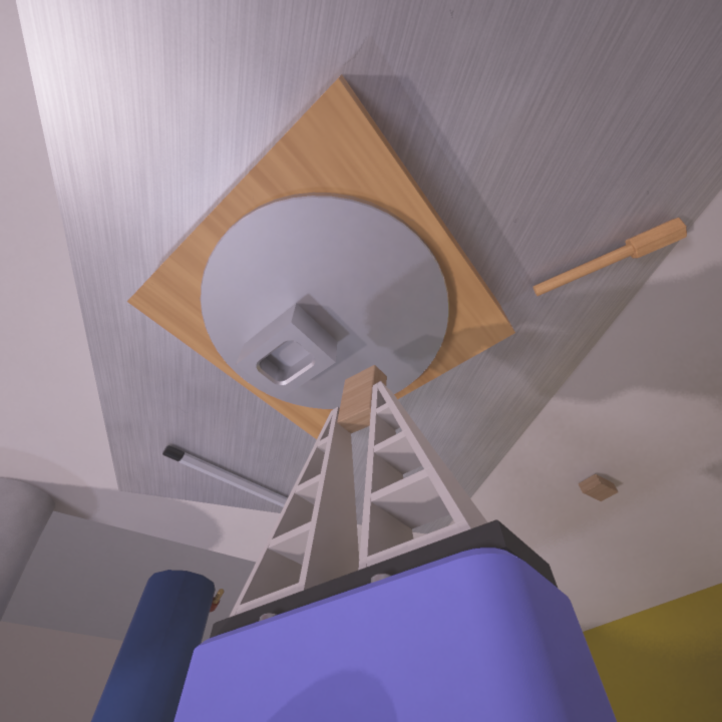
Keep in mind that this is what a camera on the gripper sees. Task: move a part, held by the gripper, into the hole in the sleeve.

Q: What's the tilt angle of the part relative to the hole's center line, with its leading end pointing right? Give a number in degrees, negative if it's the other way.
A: 5
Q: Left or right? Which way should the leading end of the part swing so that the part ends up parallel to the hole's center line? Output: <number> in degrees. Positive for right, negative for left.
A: -5
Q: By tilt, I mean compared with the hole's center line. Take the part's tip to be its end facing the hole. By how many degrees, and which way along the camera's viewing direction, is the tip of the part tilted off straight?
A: 6° toward the camera
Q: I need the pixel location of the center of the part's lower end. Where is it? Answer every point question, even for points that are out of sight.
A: [365, 378]
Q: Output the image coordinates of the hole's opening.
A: [285, 363]
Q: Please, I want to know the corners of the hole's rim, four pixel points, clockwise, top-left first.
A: [255, 366], [291, 339], [316, 361], [280, 385]
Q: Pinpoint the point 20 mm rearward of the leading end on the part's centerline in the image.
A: [360, 416]
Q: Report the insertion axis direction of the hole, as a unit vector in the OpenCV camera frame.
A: [0.00, -0.63, 0.78]
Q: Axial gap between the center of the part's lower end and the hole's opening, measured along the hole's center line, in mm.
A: 9.0 mm
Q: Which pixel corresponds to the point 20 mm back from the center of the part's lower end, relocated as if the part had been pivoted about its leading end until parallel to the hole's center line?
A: [366, 413]
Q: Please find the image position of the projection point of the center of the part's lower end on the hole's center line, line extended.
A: [282, 377]
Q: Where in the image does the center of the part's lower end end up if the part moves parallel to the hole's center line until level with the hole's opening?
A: [365, 364]
